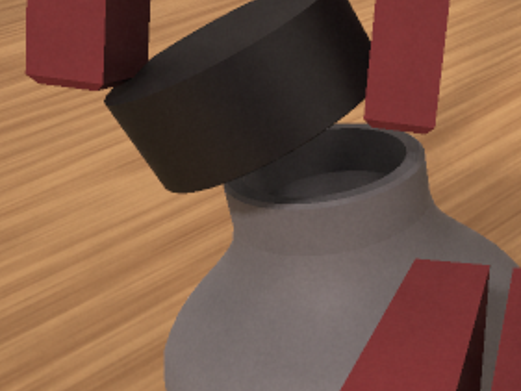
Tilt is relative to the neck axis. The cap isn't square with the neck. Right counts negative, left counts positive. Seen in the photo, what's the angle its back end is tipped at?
20°
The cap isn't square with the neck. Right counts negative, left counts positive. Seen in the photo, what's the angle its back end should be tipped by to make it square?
-20°
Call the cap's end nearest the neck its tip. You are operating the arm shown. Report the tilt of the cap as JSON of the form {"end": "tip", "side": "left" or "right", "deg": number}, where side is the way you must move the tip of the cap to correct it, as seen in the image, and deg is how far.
{"end": "tip", "side": "left", "deg": 20}
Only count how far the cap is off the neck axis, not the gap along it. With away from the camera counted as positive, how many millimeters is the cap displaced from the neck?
-13.4 mm
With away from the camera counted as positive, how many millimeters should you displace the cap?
13.4 mm
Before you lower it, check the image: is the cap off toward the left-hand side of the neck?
Yes
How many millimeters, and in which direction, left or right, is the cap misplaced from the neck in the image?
7.2 mm, left
